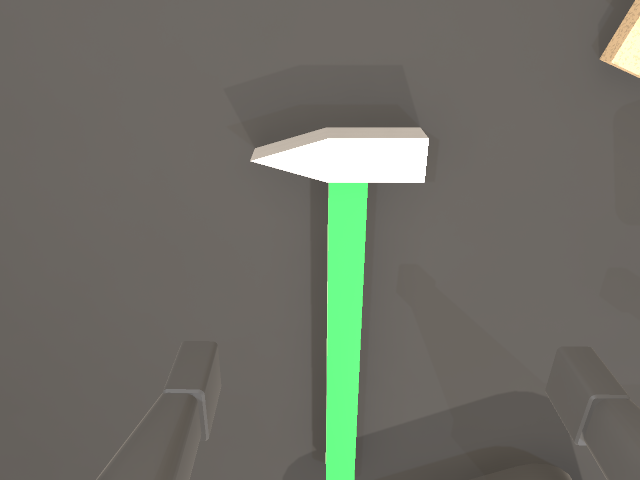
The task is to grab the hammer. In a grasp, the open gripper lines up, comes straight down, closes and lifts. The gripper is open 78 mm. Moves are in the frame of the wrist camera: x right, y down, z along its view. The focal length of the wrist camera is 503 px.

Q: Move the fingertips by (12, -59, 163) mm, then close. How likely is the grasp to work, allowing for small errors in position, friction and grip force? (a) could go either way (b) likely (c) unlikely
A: b
